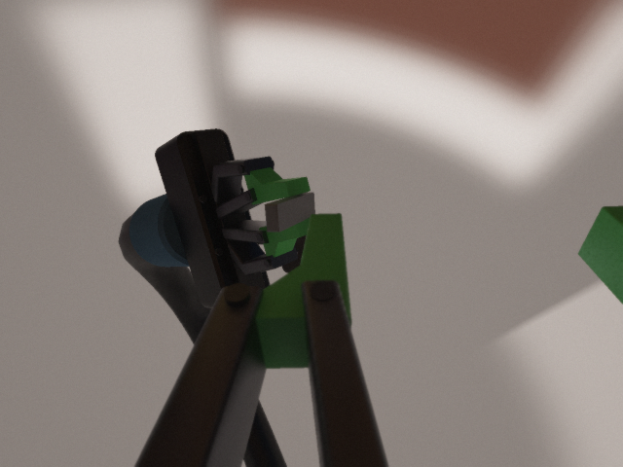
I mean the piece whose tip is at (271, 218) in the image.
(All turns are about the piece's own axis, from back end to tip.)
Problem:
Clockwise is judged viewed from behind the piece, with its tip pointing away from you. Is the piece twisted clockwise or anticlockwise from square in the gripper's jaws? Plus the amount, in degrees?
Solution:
11.6 deg anticlockwise

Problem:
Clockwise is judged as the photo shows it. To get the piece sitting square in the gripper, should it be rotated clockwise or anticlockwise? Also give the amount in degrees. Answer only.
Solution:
11.6 deg anticlockwise
